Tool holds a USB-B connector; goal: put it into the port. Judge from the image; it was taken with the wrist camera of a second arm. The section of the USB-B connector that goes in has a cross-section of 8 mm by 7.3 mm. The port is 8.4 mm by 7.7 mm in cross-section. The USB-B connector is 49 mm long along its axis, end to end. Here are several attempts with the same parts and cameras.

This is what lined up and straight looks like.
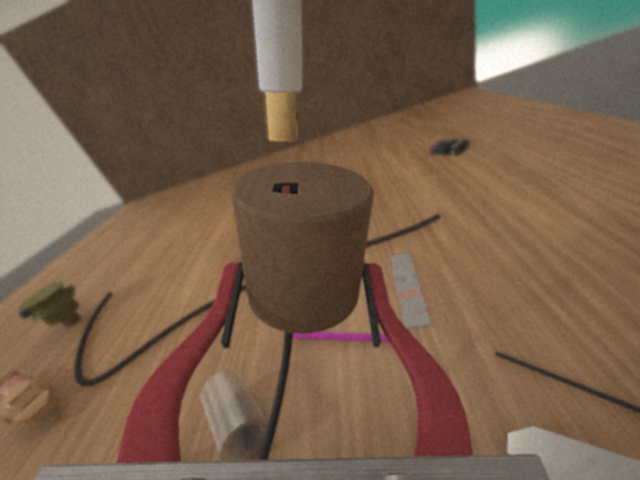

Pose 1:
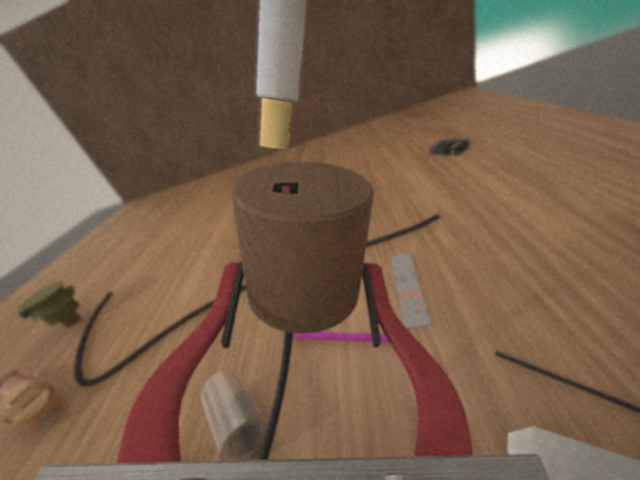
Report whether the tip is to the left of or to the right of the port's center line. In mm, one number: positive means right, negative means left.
-2.5
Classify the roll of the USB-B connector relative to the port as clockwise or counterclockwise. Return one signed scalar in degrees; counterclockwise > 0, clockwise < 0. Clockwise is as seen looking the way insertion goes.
1
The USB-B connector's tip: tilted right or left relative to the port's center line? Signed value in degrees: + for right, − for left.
-7
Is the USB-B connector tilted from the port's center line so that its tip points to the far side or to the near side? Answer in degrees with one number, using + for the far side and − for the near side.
-9
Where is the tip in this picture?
(274, 147)

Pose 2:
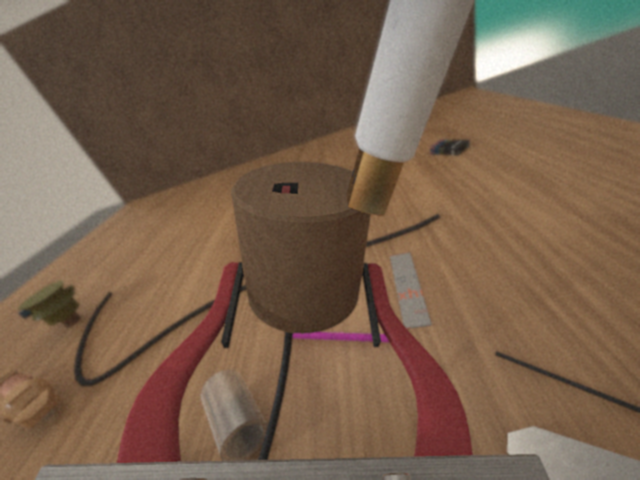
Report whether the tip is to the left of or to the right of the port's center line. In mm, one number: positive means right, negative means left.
19.5
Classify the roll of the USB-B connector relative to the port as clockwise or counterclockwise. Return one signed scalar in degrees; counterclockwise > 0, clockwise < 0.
-2
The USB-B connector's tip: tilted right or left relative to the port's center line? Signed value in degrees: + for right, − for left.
-10
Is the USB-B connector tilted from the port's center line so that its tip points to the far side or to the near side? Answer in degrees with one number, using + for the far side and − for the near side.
1
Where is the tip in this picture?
(363, 204)

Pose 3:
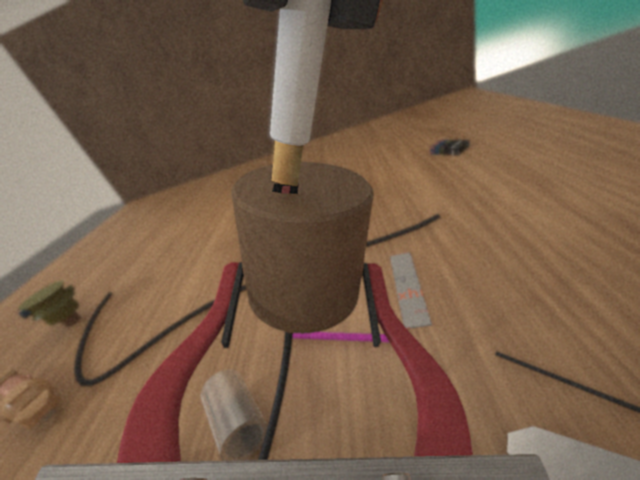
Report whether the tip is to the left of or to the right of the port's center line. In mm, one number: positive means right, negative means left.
-0.1
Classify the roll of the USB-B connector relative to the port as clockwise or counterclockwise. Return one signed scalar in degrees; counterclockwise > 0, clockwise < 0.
2
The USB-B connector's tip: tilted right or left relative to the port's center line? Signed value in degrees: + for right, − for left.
-9
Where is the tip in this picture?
(284, 179)

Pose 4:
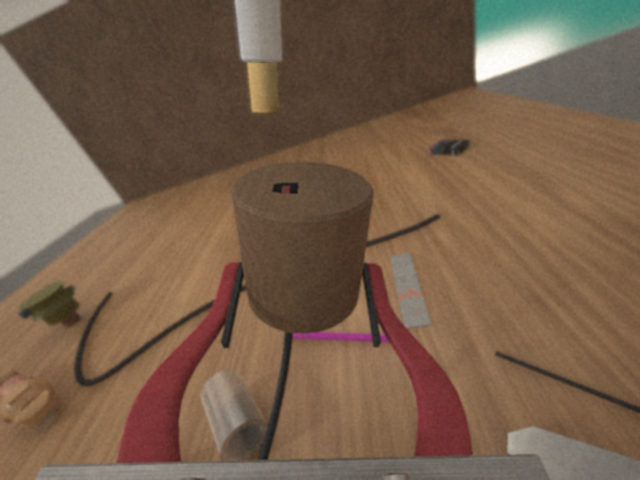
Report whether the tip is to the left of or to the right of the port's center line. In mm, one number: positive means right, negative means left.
-4.4
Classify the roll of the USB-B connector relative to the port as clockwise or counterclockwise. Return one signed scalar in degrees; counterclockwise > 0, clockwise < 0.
5
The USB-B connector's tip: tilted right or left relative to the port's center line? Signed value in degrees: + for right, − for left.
0
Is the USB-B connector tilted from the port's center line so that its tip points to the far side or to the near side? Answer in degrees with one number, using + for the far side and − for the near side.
0
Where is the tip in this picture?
(266, 110)

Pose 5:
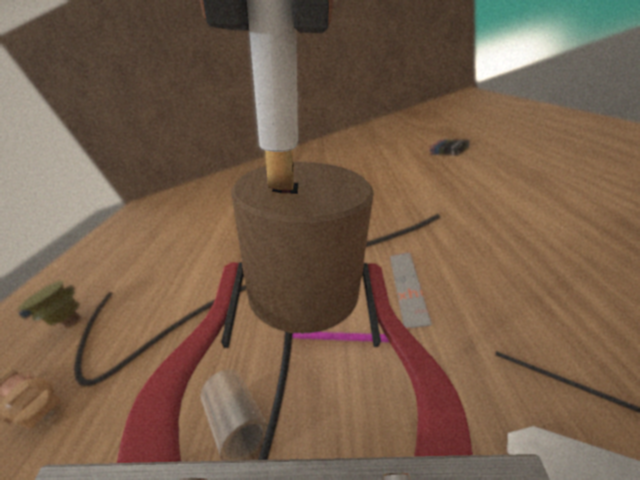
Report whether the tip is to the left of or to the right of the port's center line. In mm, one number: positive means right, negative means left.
-1.2
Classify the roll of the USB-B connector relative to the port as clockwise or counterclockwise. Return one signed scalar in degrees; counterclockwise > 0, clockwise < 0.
0
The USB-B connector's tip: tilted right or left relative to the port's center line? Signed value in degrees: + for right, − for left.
0
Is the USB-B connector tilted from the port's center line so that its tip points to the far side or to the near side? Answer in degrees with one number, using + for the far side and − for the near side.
0
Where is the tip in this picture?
(281, 184)

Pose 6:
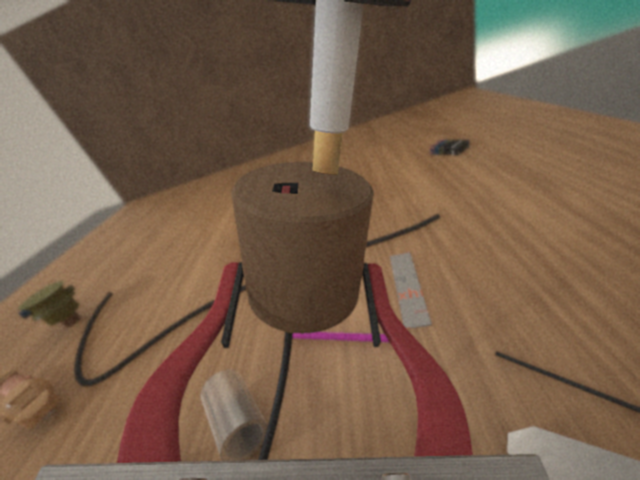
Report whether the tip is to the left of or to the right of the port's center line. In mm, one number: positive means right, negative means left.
12.1
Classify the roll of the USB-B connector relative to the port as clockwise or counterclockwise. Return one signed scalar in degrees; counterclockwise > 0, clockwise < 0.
-8
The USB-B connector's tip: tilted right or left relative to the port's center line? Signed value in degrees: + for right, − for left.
-2
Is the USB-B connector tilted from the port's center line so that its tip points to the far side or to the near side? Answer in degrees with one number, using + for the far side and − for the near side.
1
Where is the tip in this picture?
(325, 169)

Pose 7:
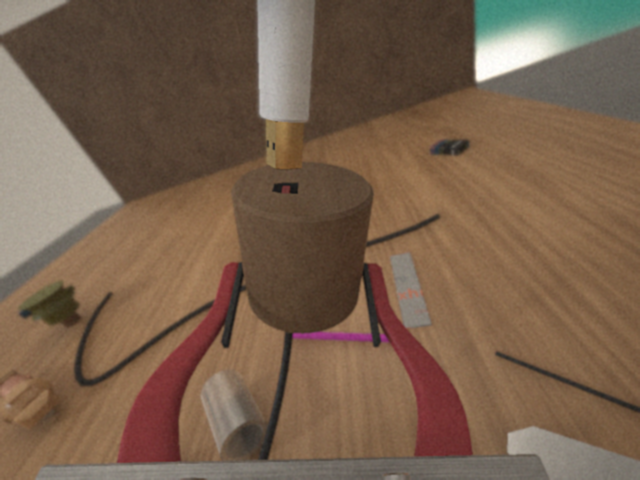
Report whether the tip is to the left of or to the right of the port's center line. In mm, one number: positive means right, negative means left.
-0.5
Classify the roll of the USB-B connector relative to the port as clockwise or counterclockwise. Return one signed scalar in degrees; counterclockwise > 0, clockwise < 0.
32
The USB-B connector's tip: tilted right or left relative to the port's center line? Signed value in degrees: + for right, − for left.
-4
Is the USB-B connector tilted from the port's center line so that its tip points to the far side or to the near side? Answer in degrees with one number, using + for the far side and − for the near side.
-6
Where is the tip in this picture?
(282, 166)
